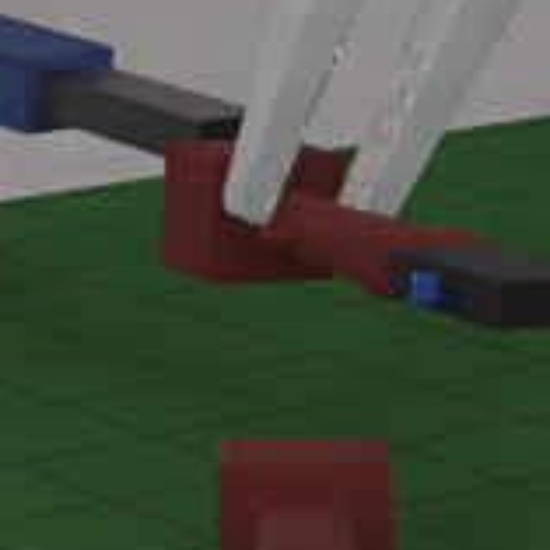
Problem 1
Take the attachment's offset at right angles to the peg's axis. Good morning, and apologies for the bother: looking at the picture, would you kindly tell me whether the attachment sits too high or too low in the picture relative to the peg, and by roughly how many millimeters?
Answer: Too low, by 9.2 mm
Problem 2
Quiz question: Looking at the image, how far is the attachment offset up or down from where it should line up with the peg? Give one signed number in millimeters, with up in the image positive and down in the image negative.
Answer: -9.2 mm
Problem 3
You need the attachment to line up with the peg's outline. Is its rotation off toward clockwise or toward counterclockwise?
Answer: It's off toward clockwise.
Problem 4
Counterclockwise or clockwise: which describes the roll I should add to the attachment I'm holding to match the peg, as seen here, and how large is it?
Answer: Counterclockwise, 5°.
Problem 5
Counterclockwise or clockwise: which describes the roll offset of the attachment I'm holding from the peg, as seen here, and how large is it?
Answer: Clockwise, 5°.
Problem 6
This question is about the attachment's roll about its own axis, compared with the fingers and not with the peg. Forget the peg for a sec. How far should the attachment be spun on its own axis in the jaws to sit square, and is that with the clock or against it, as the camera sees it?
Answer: 23 degrees with the clock
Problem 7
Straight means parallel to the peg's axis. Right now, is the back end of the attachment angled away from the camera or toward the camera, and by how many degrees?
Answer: Away from the camera, 3 degrees
